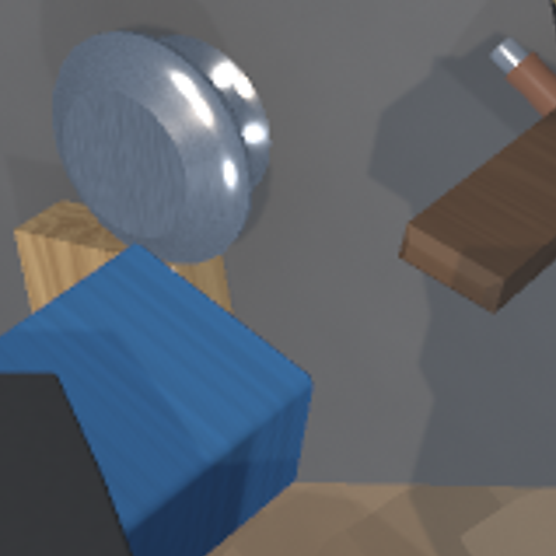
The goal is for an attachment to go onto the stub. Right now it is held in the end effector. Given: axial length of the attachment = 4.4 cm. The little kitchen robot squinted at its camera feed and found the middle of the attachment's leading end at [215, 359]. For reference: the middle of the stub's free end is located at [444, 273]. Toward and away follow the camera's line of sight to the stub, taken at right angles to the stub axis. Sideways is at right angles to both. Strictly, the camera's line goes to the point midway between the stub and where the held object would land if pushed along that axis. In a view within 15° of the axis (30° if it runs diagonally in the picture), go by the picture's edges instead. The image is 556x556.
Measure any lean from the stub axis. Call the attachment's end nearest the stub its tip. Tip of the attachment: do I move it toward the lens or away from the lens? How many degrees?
Away from the lens, 8°

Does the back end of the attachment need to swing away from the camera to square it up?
No

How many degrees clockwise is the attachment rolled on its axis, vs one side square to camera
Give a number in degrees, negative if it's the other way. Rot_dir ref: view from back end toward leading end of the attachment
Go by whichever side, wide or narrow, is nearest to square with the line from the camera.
-27

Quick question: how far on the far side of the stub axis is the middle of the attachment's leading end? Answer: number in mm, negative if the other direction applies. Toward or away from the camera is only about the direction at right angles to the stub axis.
0.1

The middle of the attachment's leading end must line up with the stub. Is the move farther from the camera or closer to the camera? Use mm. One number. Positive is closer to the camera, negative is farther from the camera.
0.1

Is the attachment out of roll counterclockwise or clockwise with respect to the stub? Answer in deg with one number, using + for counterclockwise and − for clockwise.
-2

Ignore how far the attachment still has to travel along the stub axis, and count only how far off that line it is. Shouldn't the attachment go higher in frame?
No

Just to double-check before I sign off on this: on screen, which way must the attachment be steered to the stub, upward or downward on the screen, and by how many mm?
Downward, 5.6 mm

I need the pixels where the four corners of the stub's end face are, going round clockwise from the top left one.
[408, 242], [485, 288], [480, 305], [403, 259]

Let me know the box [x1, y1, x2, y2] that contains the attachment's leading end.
[126, 237, 317, 484]

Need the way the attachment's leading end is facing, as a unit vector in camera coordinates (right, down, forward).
[0.74, -0.42, 0.52]

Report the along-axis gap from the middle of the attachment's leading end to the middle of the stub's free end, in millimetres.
24.1 mm

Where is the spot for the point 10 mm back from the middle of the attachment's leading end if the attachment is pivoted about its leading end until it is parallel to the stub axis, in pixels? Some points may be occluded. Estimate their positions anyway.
[126, 427]

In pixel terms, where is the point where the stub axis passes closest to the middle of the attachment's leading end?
[264, 421]

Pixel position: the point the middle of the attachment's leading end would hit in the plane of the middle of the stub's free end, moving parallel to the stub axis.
[398, 219]
